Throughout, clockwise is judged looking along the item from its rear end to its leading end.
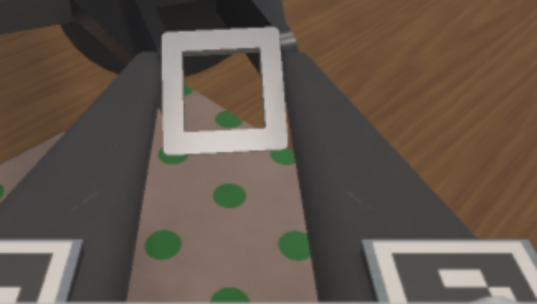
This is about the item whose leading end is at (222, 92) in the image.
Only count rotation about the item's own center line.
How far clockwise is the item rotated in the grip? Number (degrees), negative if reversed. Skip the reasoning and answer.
-2.8
